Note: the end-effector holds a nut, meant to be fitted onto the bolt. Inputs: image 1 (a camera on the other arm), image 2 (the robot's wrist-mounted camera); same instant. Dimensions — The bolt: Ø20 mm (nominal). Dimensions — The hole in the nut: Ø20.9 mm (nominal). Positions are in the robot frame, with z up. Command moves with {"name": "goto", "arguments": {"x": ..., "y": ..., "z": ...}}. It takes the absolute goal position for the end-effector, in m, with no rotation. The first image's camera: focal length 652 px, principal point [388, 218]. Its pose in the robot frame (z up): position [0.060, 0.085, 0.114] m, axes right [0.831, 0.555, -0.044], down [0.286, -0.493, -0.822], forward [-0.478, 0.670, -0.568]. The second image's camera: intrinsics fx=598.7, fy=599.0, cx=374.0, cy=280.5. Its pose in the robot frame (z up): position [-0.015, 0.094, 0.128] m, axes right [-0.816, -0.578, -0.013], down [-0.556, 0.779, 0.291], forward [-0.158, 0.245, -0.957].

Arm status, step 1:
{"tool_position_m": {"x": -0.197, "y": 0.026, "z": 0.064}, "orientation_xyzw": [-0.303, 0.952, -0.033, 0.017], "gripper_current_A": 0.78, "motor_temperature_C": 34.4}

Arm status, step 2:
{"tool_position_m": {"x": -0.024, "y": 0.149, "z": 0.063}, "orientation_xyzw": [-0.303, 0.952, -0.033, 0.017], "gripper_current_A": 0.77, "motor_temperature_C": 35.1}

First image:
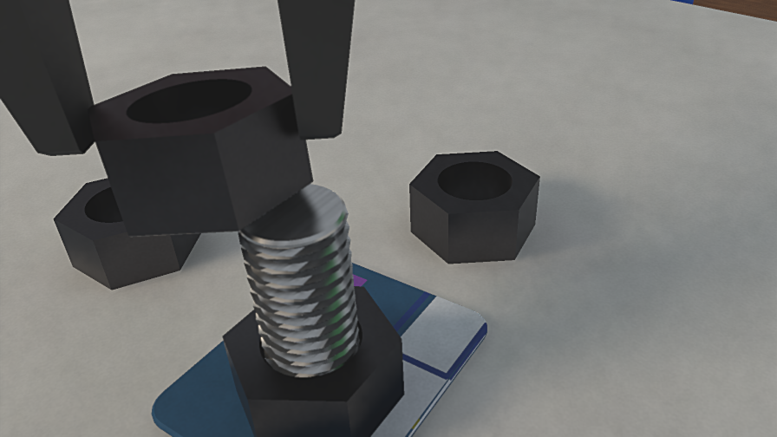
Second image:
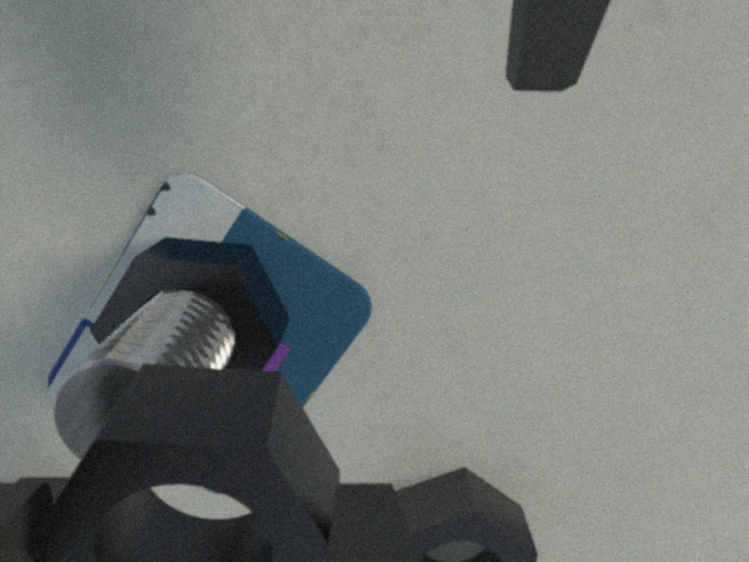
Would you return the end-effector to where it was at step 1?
{"name": "goto", "arguments": {"x": -0.197, "y": 0.026, "z": 0.064}}

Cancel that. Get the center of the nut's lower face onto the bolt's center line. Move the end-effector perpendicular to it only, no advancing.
{"name": "goto", "arguments": {"x": -0.009, "y": 0.153, "z": 0.063}}
